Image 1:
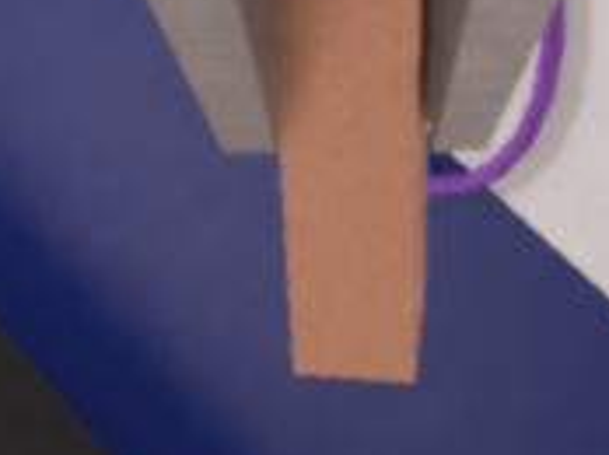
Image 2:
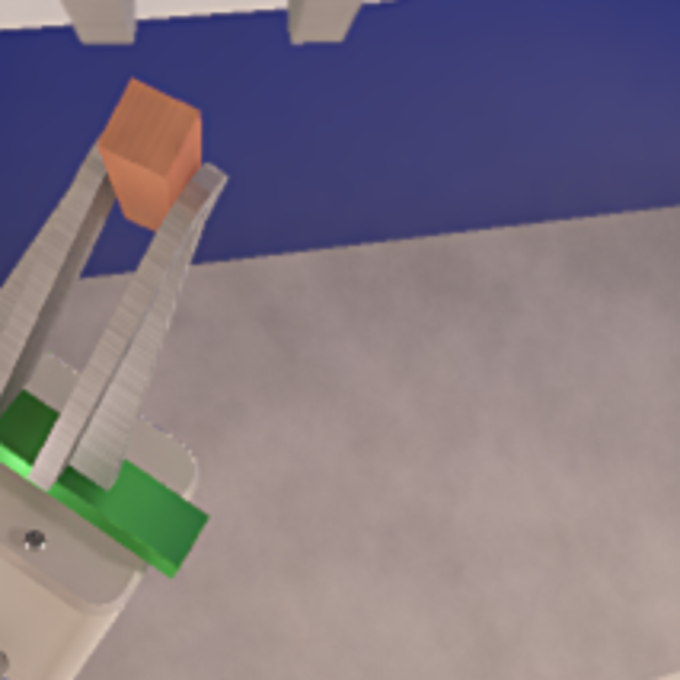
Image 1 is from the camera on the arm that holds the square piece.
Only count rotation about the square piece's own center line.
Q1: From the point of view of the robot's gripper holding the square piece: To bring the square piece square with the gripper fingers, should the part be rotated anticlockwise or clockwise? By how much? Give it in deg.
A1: 7.2 degrees anticlockwise

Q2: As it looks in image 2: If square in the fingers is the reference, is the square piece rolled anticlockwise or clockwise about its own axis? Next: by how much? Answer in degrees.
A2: 7.2 degrees anticlockwise

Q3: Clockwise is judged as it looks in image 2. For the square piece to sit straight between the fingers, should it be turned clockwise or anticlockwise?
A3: Clockwise
